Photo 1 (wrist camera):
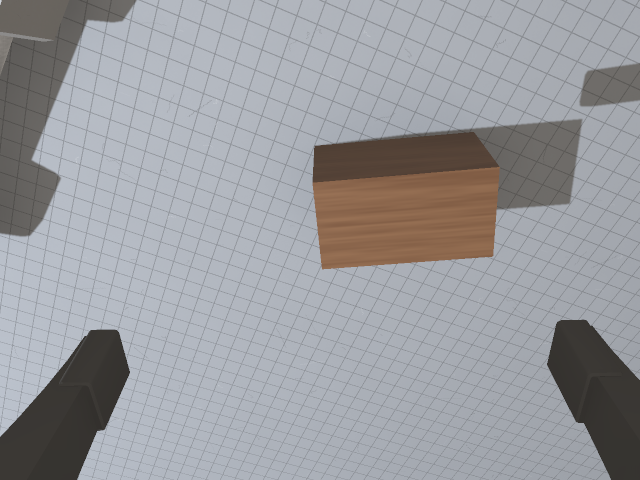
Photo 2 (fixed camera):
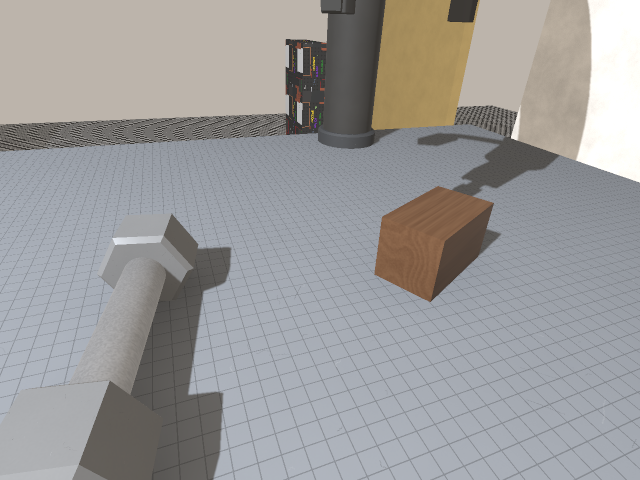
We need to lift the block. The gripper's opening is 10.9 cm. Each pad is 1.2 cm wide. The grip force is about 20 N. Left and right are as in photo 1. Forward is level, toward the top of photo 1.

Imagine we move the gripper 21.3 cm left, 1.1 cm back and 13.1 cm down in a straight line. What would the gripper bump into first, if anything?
Nothing
